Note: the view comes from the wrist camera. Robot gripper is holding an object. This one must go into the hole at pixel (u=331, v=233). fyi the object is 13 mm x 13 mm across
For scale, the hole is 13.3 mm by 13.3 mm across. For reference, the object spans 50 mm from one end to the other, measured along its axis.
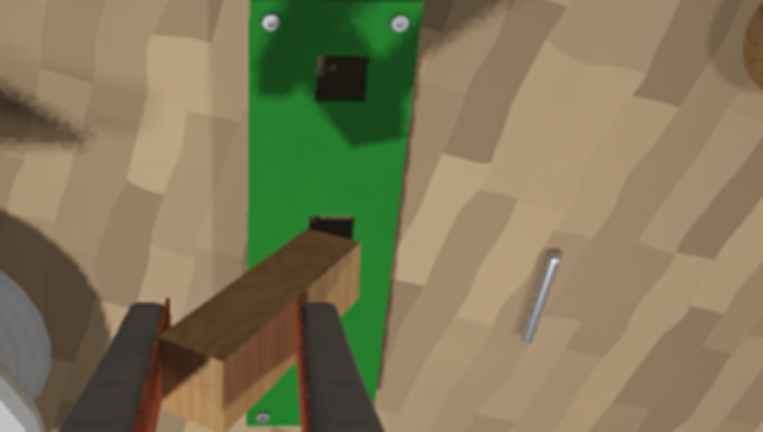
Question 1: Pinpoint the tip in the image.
[332, 262]
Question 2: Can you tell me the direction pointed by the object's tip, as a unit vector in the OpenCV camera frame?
[0.52, -0.19, 0.83]
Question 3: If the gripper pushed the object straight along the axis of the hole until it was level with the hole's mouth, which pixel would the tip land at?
[315, 151]
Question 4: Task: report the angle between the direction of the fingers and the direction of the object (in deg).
32 deg
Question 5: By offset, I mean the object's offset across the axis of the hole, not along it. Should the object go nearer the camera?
No
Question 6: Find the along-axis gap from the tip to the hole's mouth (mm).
46 mm
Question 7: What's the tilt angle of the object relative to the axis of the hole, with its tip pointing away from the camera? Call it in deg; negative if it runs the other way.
20
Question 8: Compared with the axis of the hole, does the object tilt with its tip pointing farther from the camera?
yes
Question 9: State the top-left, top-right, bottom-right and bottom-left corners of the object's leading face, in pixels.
[306, 228], [360, 242], [358, 298], [305, 282]
